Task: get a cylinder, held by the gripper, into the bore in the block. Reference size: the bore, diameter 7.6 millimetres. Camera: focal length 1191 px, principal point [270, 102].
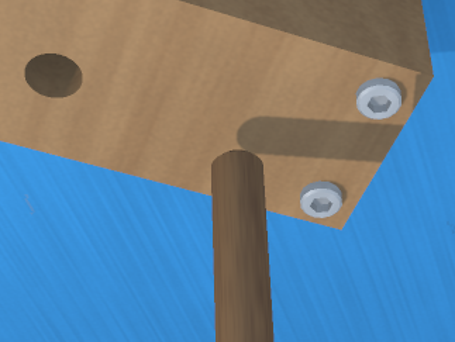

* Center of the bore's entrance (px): [53, 76]
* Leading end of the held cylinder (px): [236, 161]
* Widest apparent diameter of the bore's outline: 59 px
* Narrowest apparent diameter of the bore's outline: 44 px
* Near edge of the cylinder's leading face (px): [239, 149]
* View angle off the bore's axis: 40.6 degrees
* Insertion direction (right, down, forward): [0.00, -0.65, 0.76]
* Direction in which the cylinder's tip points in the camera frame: [-0.05, -0.76, 0.65]
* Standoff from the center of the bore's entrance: 5 mm
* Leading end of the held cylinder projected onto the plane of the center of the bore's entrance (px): [237, 137]
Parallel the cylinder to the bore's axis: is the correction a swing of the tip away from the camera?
Yes
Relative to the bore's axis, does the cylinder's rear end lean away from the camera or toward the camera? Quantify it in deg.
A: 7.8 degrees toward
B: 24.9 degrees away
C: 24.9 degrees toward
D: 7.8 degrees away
D
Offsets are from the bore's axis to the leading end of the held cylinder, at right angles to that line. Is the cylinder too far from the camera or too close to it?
Too far from the camera, by 7 mm.
